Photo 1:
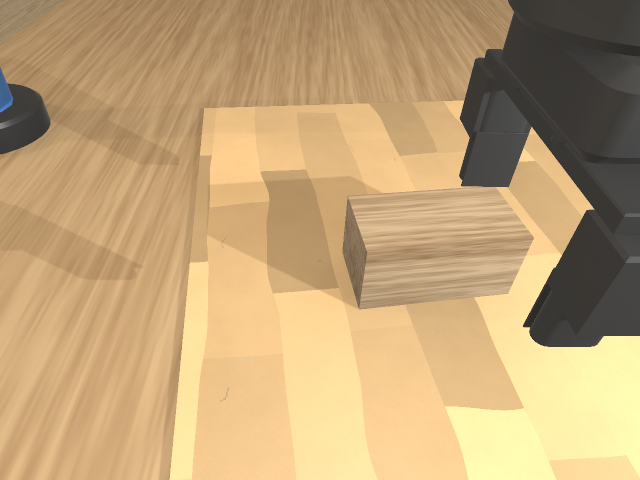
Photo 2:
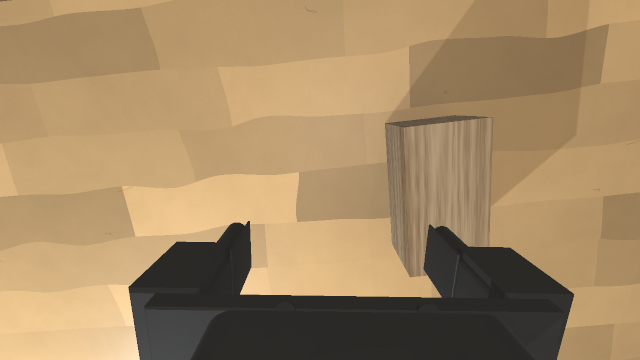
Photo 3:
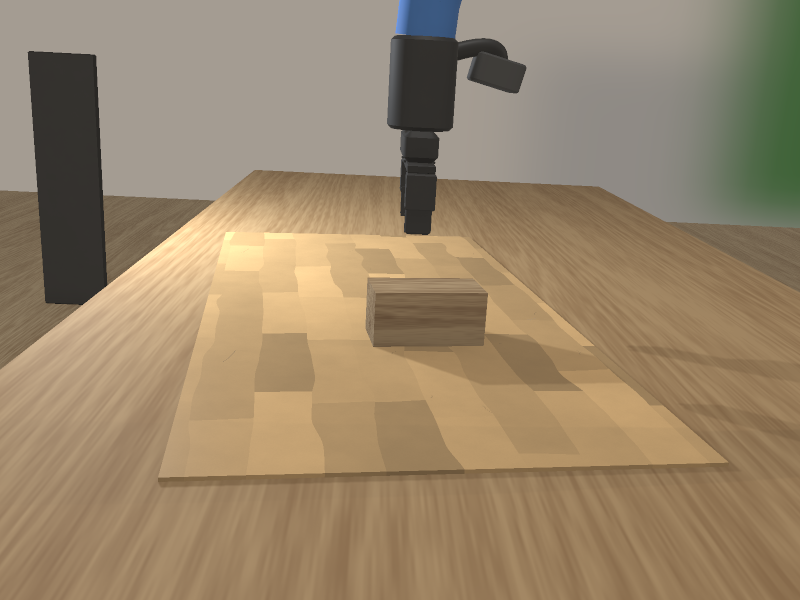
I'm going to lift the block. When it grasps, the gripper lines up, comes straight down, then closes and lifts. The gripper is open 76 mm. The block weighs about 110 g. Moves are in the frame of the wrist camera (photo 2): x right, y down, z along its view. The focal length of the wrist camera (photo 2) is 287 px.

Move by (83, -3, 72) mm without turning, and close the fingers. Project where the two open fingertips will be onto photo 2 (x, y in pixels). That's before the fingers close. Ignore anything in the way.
(397, 215) and (507, 217)

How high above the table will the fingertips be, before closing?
10 mm

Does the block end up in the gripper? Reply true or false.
false
